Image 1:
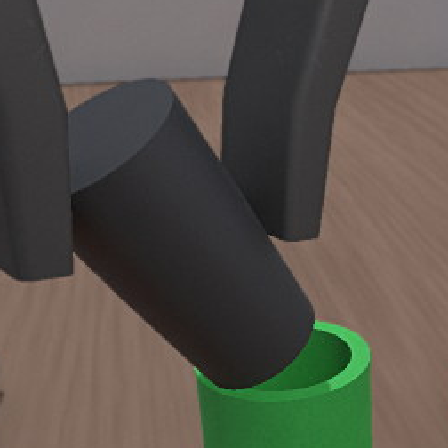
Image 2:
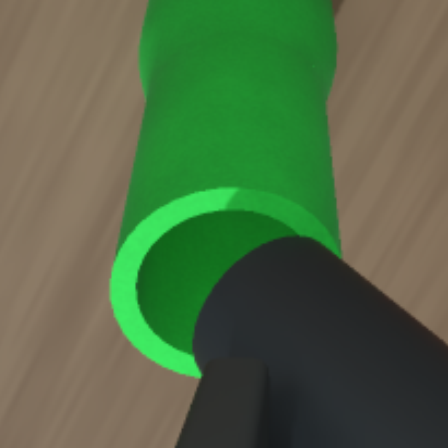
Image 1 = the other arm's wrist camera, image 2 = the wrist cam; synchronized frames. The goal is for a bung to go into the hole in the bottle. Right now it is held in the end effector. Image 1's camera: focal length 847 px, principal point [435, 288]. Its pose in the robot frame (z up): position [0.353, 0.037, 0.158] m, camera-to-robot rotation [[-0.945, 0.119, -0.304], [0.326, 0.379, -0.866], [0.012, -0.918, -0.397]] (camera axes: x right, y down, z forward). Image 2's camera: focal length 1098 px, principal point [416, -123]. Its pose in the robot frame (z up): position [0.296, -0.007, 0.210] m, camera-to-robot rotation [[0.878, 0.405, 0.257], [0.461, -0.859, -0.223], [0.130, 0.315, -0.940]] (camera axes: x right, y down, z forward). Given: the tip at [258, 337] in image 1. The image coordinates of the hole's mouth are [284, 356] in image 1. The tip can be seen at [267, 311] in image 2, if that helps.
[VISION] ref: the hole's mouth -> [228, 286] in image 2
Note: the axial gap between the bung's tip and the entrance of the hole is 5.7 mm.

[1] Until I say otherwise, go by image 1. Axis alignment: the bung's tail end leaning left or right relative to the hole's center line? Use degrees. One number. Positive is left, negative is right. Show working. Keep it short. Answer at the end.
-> Tip at [258, 337]
30 mm back along its center line: [156, 214]
If it were straight, that would be at [244, 167]
The difference has a component of 89.2 px left
At about 6.75 px/mm, that's 89.2 / 6.75 = 13.2 mm
Its tail end leans asin(13.2 / 30) = 26° that way, so its tip points right
Answer: 26
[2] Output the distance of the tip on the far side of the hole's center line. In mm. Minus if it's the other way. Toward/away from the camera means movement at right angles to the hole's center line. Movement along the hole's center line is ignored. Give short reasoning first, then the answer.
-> Image 1: tip at [258, 337], hole at [284, 356]
Image 2: tip at [267, 311], hole at [228, 286]
Let g be the gap along the axis, d the offset away from image 1's camera, and s the offset to the right in image 1
s ≈ -4.1 mm
In image 1 it looks 3.6 mm out along the axis: 0.89 g + 0.46 d + 0.01 s = 3.6
In image 2 it looks 5.1 mm across the axis (right is positive): -0.49 d - 0.87 s = 5.1
Solving: g = 5.7 mm, d = -3.1 mm
Answer: -3.1
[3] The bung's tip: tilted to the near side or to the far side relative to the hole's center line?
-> far side
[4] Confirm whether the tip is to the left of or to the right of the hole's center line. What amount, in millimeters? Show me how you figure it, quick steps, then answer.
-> Tip at [258, 337], hole at [284, 356]
Gap along the axis ≈ 5.7 mm
Pushed straight in, it lands at [260, 367]
Its miss has a component of 23.9 px left
Scale that way ≈ 5.77 px/mm
Offset = 23.9 / 5.77 = 4.1 mm
Answer: left, 4.1 mm
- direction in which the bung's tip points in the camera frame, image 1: [0.36, 0.65, 0.67]
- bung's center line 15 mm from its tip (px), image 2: [333, 382]
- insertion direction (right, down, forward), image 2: [-0.13, -0.31, 0.94]
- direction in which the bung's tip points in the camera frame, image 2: [-0.62, -0.28, 0.73]
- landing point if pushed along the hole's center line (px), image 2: [267, 282]
